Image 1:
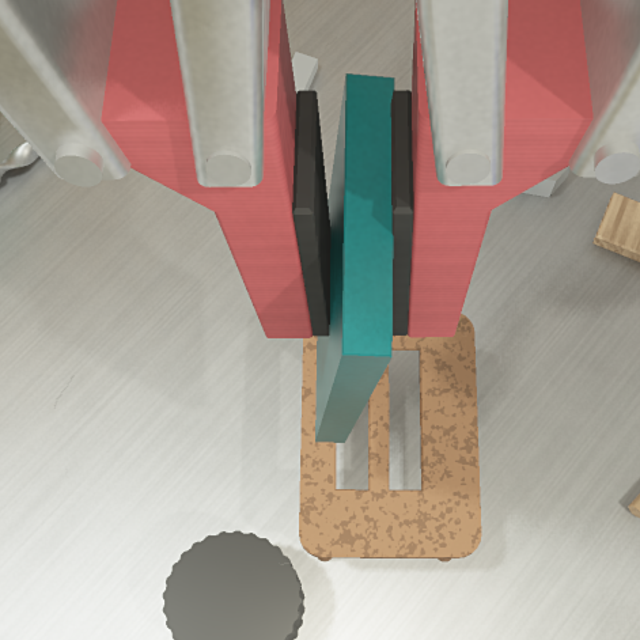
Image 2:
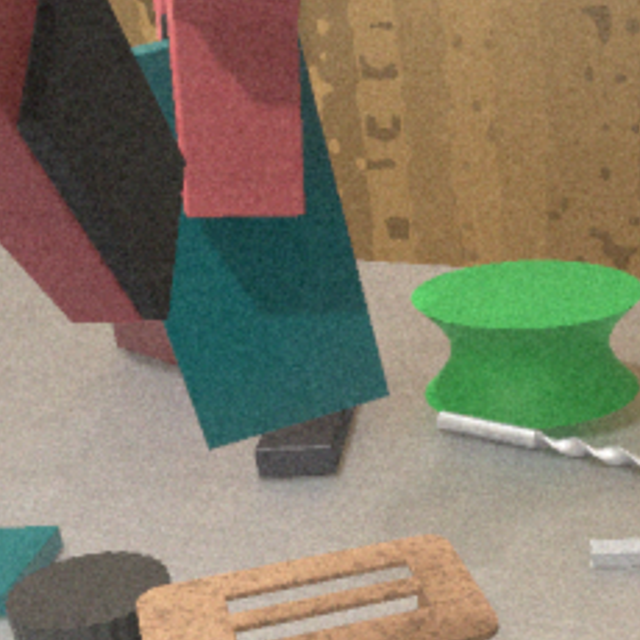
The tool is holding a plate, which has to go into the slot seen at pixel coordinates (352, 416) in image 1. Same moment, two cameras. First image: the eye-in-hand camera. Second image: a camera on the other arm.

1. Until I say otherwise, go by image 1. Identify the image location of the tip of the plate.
x=331, y=357

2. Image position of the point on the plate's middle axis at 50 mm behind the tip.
x=354, y=268

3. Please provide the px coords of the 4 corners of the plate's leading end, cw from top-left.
x=318, y=274, x=347, y=275, x=344, y=443, x=315, y=442

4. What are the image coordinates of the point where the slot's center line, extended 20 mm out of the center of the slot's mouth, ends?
x=353, y=386

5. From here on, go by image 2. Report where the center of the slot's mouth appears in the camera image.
x=321, y=584

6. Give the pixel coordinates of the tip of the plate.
x=298, y=416

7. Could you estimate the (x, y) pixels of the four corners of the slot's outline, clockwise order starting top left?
x=224, y=594, x=406, y=557, x=415, y=574, x=229, y=612

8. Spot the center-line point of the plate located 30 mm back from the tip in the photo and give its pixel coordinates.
x=252, y=268

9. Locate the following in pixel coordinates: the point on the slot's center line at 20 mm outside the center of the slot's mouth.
x=308, y=493

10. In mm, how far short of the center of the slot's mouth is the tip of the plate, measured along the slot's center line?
34 mm

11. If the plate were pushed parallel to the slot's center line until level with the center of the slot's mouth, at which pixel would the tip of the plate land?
x=320, y=572

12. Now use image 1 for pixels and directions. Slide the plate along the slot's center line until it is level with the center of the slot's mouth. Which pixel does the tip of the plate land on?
x=333, y=413

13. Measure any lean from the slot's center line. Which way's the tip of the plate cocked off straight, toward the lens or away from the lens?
Away

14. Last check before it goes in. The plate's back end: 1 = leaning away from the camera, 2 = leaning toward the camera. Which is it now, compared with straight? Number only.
2

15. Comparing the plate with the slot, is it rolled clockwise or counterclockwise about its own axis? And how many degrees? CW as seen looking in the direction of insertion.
0°

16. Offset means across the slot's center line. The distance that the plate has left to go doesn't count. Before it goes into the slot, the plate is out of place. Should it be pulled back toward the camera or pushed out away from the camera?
Pulled back

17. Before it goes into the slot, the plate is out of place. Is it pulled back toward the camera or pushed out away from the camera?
Pushed out

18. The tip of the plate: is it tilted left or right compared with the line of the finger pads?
Left

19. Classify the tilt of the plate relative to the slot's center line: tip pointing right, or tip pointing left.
Left

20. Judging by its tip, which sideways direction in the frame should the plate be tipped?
Right

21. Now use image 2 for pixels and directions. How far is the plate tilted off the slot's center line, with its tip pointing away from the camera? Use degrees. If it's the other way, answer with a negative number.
6

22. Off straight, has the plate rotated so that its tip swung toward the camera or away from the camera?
Away from the camera
